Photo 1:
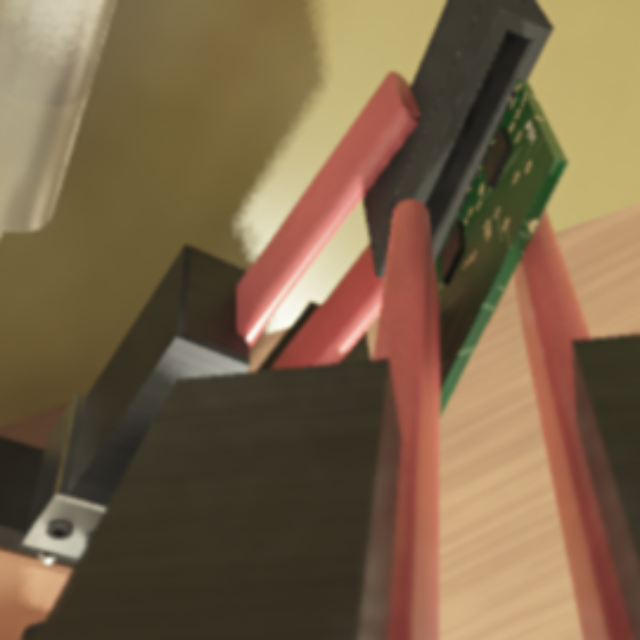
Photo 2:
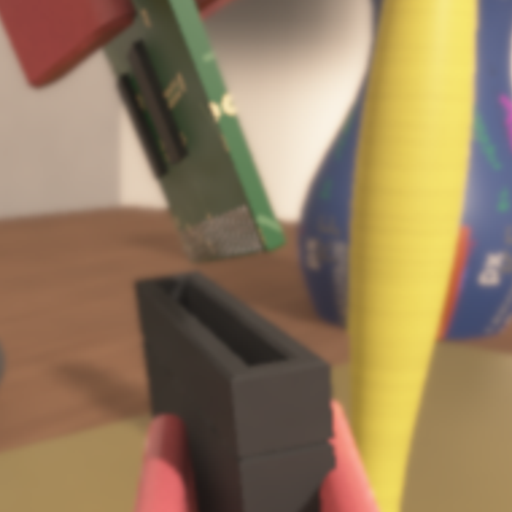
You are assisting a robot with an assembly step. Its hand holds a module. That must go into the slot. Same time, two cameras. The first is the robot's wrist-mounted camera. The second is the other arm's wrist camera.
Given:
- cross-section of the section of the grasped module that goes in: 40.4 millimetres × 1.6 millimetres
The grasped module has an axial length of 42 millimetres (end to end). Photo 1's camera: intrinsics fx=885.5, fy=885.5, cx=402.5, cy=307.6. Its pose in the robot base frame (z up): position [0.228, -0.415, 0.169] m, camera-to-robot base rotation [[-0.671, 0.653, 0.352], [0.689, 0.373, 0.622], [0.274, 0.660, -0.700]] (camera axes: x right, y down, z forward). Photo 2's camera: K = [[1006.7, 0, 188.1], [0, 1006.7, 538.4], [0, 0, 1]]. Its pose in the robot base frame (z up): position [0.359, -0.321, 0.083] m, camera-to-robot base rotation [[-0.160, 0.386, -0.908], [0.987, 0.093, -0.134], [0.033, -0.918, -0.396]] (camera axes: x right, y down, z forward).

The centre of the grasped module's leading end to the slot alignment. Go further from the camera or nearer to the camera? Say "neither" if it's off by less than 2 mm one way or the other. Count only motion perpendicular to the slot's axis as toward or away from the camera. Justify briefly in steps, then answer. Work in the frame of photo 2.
Photo 2: leading end at (230, 256), slot at (212, 311)
Photo 1: leading end at (464, 207), slot at (457, 164)
Let g be the gap along the axis, d the offset away from photo 2's camera, and s the offset to the right in photo 2
s ≈ 2.4 mm
In photo 2 it looks 5.0 mm out along the axis: 0.97 g + 0.23 d = 5.0
In photo 1 it looks -1.0 mm across the axis (right is positive): 0.8 d + 0.6 s = -1.0
Solving: g = 5.9 mm, d = -3.0 mm
Answer: Further
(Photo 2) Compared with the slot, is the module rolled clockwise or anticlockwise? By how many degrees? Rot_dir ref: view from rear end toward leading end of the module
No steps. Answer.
1 deg clockwise
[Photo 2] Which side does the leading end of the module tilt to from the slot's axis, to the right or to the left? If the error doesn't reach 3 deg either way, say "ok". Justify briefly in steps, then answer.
Leading end at (230, 256)
20 mm back along its center line: (147, 51)
If it were straight, that would be at (208, 30)
The difference has a component of 63.4 px to the left
At about 10.95 px/mm, that's 63.4 / 10.95 = 5.8 mm
Its rear end leans asin(5.8 / 20) = 17° that way, so its leading end points to the right
Answer: Right
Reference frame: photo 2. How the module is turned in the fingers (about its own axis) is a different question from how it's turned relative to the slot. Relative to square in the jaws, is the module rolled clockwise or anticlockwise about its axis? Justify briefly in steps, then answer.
Across its leading end, its midline runs from (222, 260) to (237, 253)
Square in the fingers, that would run from (224, 259) to (235, 254)
So it's rolled about 30° clockwise
Answer: Clockwise
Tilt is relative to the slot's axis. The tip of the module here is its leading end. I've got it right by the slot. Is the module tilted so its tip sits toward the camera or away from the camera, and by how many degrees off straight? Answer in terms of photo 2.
Tip toward the camera, 8°
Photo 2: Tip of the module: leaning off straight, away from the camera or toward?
Toward
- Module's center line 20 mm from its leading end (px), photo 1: (468, 256)
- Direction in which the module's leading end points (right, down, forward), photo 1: [0.04, -0.42, 0.91]
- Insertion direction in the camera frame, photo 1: [-0.13, -0.64, 0.76]
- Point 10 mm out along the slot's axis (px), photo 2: (201, 212)
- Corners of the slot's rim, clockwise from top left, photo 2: (155, 279), (185, 274), (293, 357), (251, 365)
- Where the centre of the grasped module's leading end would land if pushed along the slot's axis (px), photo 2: (235, 316)
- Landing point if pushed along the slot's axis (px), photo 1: (457, 186)
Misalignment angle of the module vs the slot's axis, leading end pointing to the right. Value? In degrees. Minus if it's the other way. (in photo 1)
4
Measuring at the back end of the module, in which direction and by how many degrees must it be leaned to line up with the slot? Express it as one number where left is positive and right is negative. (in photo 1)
-4°
